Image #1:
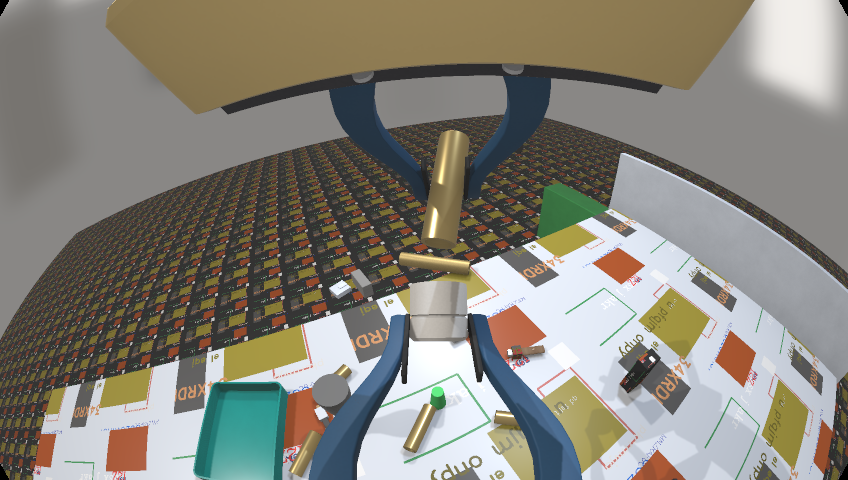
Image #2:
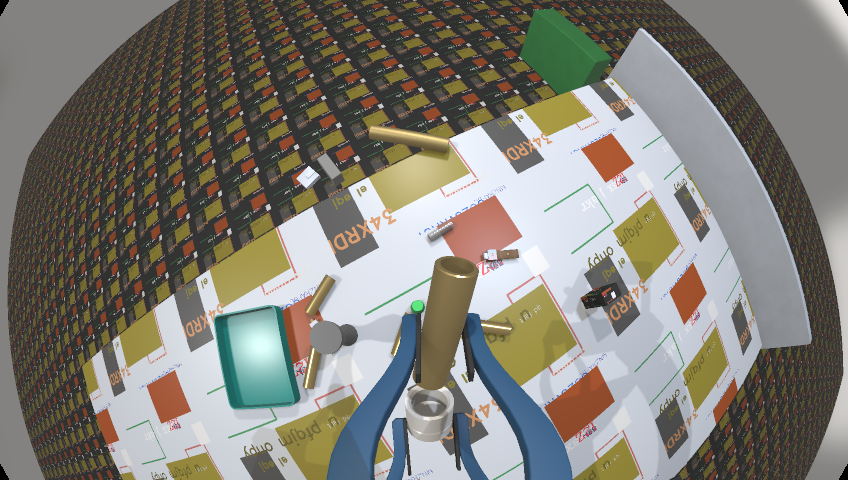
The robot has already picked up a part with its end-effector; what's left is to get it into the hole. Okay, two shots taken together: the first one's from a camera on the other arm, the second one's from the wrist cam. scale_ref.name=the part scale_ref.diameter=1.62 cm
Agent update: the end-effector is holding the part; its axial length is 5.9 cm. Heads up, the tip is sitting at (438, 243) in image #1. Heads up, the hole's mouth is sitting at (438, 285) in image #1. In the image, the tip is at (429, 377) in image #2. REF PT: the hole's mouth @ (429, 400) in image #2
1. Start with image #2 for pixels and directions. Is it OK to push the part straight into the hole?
No. Swing the part's tail end 10 degrees left, pivoting on its tip. Then slide it straight in.
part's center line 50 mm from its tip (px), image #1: (452, 152)
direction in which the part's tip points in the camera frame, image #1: [-0.17, 0.94, -0.29]
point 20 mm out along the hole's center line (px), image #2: (429, 375)
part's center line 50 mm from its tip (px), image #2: (452, 286)
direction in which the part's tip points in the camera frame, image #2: [-0.16, 0.92, 0.37]
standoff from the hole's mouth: 19.2 mm
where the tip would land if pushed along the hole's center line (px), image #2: (429, 401)
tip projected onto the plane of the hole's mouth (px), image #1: (438, 285)
